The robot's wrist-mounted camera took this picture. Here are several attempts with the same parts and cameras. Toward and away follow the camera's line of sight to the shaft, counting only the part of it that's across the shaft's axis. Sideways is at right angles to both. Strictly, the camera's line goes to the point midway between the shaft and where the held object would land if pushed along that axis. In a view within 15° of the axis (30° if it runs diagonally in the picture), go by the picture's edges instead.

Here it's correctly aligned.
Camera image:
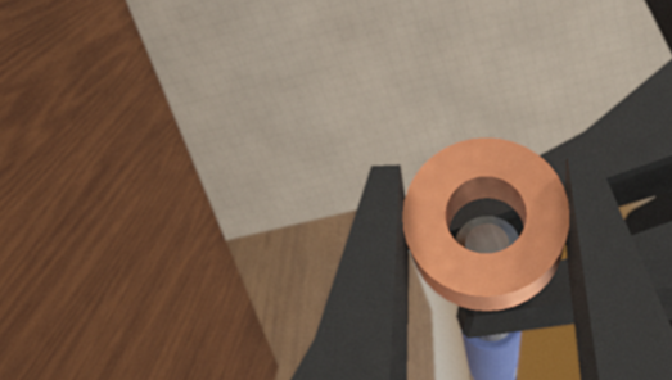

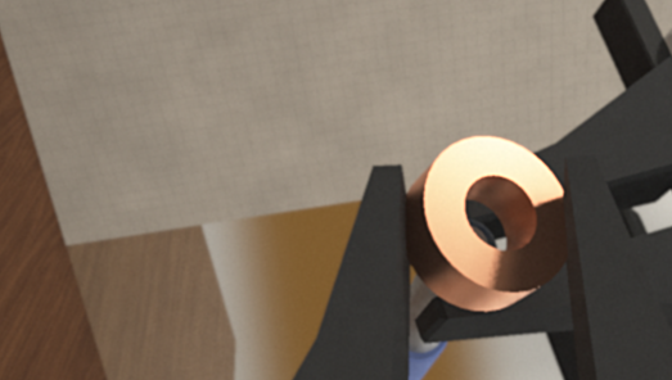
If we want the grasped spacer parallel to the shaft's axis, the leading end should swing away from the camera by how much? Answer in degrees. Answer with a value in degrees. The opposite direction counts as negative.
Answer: 10

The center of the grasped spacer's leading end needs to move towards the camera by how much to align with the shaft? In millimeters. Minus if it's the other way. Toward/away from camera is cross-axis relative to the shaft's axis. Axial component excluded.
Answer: 0.0

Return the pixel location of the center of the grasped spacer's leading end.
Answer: (472, 234)

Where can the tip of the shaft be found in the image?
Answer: (466, 246)

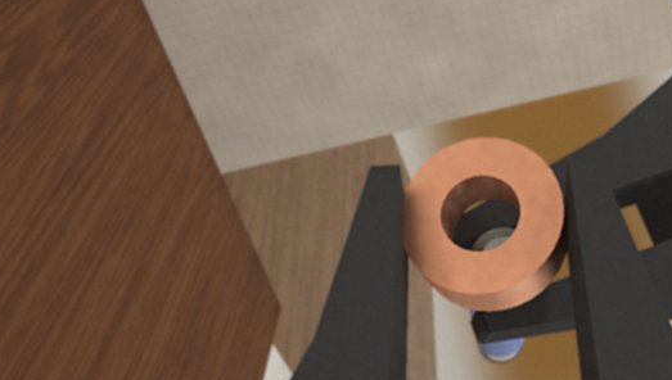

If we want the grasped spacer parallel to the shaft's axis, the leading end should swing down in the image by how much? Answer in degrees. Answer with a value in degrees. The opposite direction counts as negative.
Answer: -8

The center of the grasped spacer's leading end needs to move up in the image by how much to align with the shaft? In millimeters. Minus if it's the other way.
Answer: -3.5

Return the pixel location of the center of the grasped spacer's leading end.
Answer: (491, 234)

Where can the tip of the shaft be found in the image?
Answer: (503, 259)

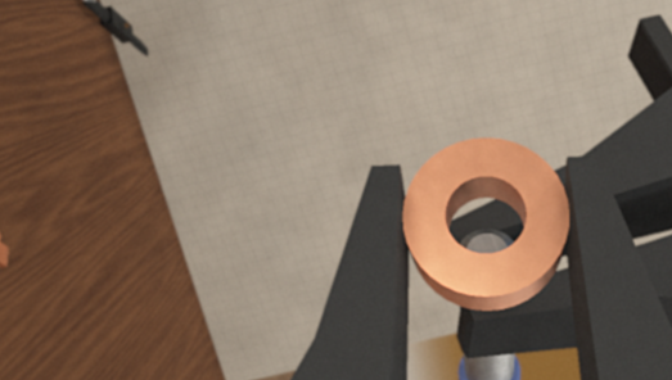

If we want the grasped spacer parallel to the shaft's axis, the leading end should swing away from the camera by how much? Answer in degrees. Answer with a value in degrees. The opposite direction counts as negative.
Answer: -11

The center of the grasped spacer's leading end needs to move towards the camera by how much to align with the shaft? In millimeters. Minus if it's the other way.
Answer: -3.9

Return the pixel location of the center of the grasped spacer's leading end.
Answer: (486, 233)

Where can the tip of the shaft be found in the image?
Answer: (487, 251)

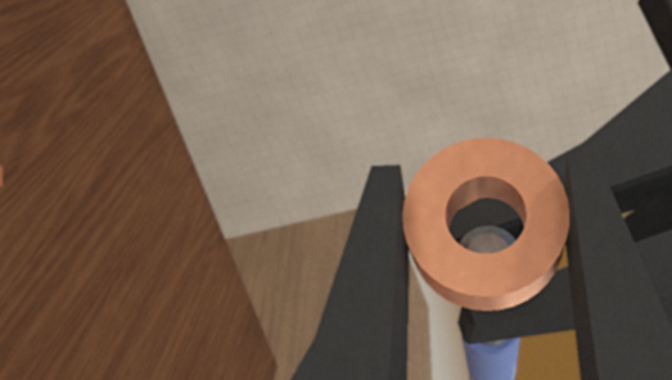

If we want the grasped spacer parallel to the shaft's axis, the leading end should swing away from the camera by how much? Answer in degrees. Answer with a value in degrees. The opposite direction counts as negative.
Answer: 0

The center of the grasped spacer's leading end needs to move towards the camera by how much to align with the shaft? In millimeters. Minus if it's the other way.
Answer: 0.4

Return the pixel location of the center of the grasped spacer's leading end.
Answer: (486, 233)

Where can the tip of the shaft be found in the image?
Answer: (488, 253)

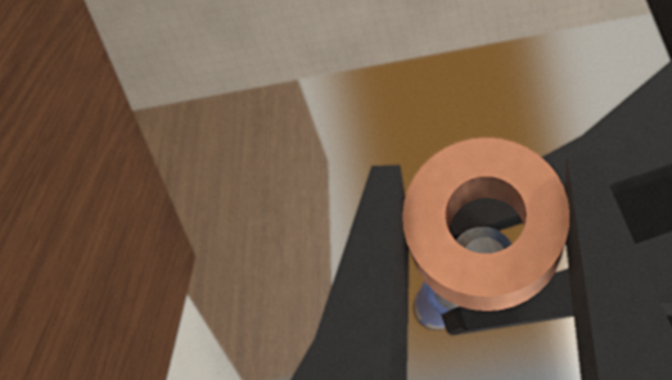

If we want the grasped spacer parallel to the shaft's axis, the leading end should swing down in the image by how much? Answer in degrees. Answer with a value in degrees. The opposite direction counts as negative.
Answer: -9

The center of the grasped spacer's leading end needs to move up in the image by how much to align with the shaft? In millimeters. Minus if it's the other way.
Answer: -3.8

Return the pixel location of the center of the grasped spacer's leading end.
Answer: (486, 233)

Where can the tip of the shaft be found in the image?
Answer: (484, 259)

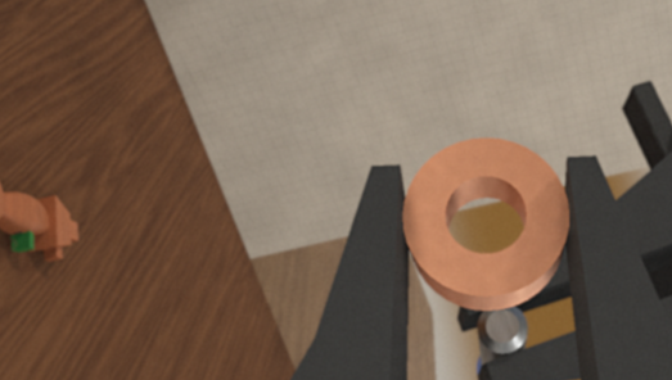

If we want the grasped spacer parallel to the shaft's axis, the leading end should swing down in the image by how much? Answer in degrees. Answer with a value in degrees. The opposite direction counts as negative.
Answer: 0

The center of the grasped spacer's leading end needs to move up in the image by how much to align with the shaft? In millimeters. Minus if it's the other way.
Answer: -2.9

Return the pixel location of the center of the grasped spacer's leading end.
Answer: (486, 233)

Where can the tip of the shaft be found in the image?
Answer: (502, 326)

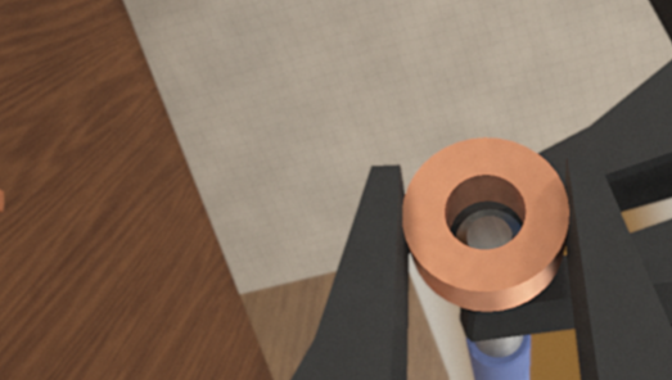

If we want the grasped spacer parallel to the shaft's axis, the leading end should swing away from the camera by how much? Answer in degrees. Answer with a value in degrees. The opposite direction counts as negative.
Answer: 1

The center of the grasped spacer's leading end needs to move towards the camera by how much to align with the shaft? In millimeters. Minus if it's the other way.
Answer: -0.2

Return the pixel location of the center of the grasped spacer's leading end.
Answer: (487, 235)

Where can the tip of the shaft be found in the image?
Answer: (489, 237)
